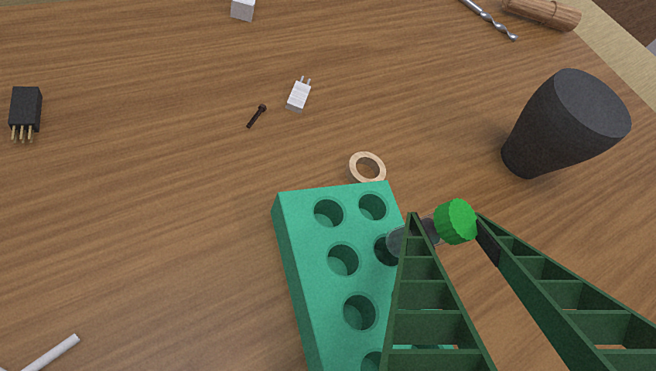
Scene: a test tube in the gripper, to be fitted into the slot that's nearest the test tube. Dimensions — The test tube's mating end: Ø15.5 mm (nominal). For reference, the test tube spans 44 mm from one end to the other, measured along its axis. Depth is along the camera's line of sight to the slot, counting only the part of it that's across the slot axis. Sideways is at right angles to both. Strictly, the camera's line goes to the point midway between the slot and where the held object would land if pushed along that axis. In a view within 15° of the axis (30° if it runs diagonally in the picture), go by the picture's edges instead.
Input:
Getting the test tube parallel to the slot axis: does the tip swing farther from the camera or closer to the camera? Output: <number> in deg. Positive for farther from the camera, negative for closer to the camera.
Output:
9
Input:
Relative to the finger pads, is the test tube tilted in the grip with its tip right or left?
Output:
left
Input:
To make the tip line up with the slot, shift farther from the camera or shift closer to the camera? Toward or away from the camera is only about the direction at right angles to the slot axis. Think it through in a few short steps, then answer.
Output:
Tip at (395, 243), slot at (389, 250)
Gap along the axis ≈ 6.3 mm
Pushed straight in, it lands at (390, 248)
Its miss has a component of 2.2 px farther from the camera
Scale that way ≈ 1.57 px/mm
Offset = 2.2 / 1.57 = 1.4 mm
Final answer: closer
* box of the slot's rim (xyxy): [375, 235, 404, 265]
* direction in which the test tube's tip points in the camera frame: [-0.55, 0.35, 0.75]
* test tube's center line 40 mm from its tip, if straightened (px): (434, 208)
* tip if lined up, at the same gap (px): (394, 245)
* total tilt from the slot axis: 18°
